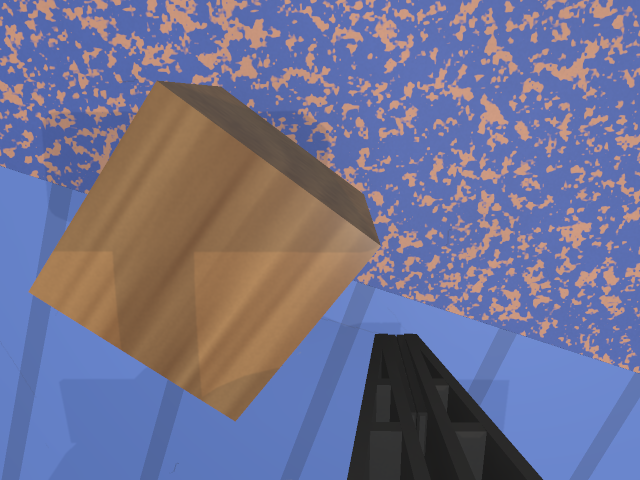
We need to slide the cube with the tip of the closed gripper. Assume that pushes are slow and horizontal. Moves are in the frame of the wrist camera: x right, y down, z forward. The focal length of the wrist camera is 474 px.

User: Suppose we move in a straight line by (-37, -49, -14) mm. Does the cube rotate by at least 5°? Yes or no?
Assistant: Yes
